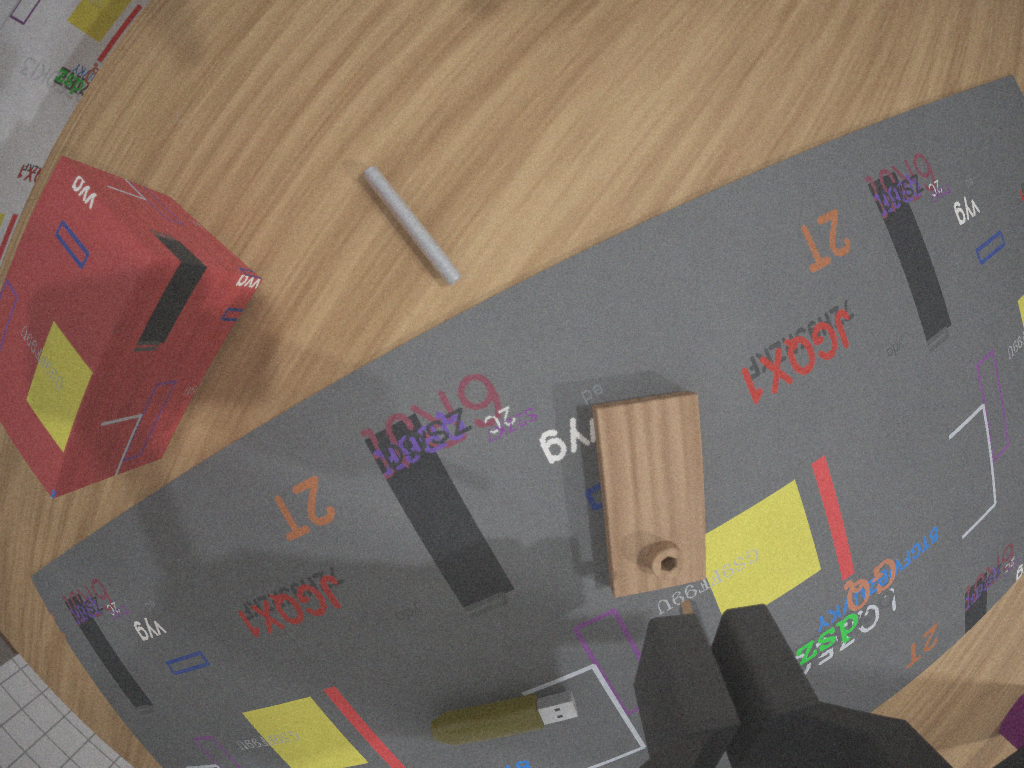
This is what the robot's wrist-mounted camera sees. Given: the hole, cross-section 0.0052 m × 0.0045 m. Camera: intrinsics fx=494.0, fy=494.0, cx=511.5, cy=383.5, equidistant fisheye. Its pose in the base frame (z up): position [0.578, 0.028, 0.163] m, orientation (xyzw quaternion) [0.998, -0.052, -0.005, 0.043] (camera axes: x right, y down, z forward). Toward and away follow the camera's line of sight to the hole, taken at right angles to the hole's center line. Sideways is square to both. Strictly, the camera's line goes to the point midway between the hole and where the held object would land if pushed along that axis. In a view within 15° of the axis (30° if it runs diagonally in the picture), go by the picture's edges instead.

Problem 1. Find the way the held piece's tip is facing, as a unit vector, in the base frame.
[0.15, 0.00, -0.99]
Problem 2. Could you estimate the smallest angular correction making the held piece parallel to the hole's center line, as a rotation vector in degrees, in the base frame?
[0, 8, 0]
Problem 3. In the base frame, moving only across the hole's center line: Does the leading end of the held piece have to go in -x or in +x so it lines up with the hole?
+x
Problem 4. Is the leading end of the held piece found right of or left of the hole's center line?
Left
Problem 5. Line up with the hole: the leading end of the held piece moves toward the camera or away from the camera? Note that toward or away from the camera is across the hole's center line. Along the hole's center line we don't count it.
Toward
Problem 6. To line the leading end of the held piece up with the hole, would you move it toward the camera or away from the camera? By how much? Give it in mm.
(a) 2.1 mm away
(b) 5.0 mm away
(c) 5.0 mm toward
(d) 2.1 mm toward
d
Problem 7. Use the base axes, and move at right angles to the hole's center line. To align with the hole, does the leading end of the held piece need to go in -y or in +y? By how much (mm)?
2.7 mm +y
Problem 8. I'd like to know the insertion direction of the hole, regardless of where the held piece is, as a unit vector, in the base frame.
[0.00, 0.00, -1.00]
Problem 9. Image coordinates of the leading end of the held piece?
(687, 605)
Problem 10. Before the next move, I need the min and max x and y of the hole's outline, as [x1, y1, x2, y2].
[661, 556, 676, 571]
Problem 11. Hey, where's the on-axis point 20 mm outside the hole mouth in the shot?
(691, 597)
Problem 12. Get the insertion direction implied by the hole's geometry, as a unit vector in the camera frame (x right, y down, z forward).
[0.00, -0.09, 1.00]
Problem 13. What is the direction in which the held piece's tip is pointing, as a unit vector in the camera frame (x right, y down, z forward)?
[0.15, -0.10, 0.98]
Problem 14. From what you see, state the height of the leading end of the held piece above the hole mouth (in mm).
19.4
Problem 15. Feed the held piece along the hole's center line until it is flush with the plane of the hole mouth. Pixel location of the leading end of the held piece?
(666, 573)
